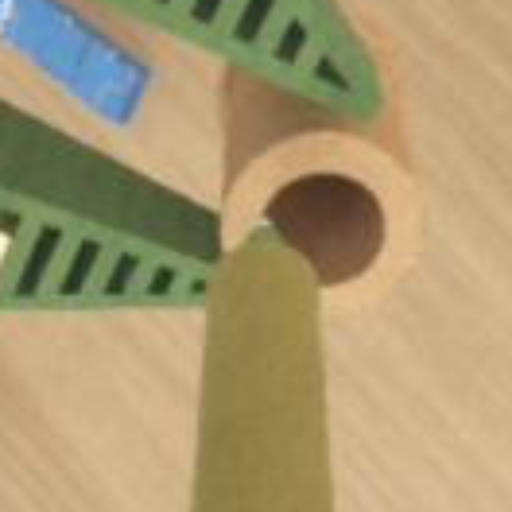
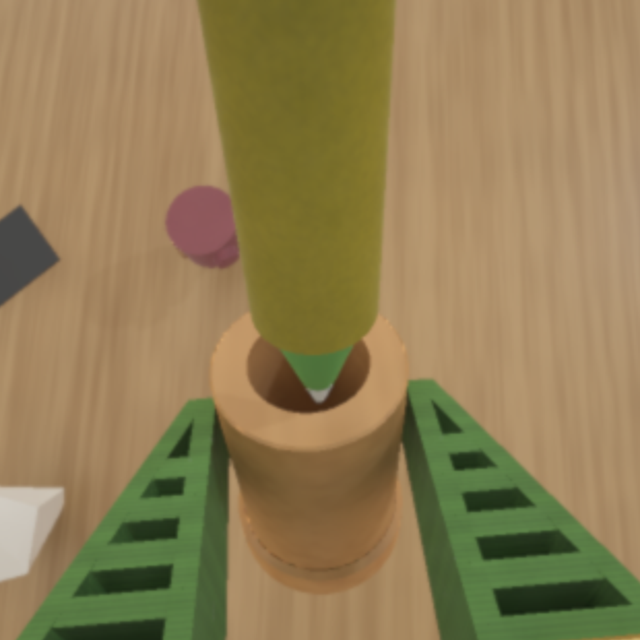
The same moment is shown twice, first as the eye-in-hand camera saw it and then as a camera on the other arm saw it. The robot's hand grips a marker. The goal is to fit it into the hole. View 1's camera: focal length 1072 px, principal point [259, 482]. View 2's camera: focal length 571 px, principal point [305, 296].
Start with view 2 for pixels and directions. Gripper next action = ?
Move the marker 8.7 mm farther from the camera. Then guide it straight in.
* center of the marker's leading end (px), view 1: [263, 223]
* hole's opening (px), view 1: [322, 232]
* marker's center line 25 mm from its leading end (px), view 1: [263, 330]
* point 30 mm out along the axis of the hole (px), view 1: [334, 360]
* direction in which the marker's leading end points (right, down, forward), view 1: [0.00, -0.67, 0.74]
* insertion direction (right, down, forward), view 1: [0.00, -0.67, 0.74]
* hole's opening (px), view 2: [308, 361]
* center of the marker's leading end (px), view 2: [319, 397]
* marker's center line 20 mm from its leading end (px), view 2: [312, 282]
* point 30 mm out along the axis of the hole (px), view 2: [292, 179]
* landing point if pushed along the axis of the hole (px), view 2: [320, 411]
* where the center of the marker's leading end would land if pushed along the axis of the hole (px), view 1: [263, 211]

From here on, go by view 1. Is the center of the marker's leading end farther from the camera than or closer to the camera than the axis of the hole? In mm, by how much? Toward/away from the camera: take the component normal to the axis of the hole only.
3.7 mm closer

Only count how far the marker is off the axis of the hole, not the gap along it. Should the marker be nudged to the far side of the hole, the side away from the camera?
Yes

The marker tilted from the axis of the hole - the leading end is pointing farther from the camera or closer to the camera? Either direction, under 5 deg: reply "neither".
neither

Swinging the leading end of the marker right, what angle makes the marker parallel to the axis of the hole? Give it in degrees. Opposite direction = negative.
0
